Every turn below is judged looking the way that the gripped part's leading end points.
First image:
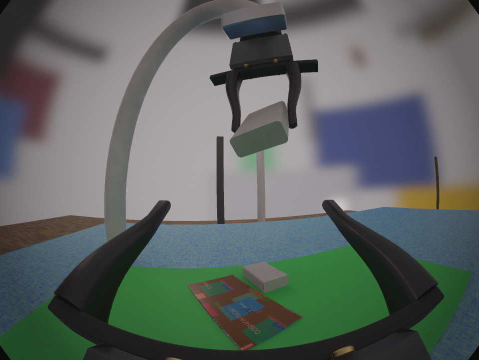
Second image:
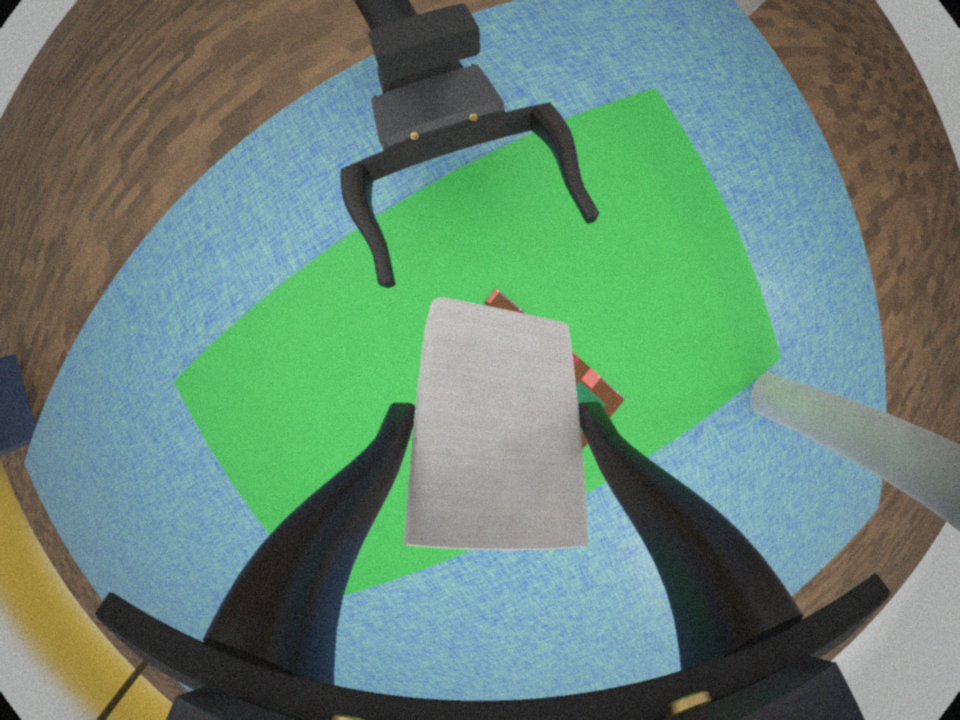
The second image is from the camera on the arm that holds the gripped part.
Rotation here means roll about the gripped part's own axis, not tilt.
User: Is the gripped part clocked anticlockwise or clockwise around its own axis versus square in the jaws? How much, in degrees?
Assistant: 16 deg clockwise
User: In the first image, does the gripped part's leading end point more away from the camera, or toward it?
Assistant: toward
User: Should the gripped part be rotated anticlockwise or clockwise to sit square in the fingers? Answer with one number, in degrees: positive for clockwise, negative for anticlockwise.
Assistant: -16
